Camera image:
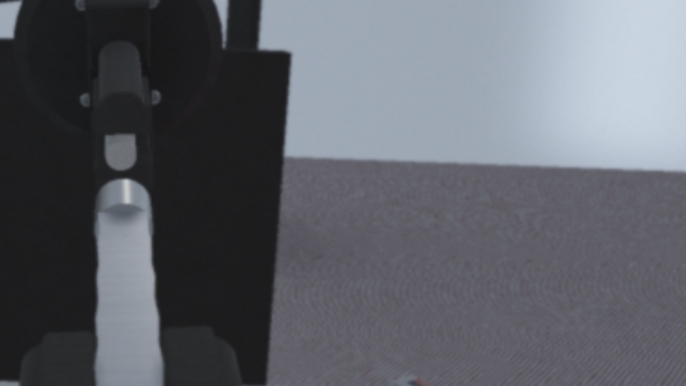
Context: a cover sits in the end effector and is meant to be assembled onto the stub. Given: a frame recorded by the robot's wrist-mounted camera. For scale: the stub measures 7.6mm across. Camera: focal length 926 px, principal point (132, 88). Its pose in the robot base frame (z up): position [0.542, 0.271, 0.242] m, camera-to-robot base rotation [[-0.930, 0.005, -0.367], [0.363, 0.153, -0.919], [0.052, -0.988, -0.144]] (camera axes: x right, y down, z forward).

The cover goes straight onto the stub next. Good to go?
Yes. It's lined up and straight, so push it straight on.
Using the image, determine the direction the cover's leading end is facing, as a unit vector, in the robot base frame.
[-0.33, -0.93, 0.17]
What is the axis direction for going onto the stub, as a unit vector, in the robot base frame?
[-0.33, -0.93, 0.17]
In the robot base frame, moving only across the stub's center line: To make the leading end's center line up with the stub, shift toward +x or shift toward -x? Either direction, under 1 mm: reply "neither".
neither
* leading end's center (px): (122, 203)
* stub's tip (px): (120, 156)
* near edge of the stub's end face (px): (120, 141)
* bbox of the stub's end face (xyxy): [105, 142, 136, 170]
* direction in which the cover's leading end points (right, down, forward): [-0.03, -0.31, 0.95]
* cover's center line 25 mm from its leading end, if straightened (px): (124, 259)
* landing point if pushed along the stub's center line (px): (120, 156)
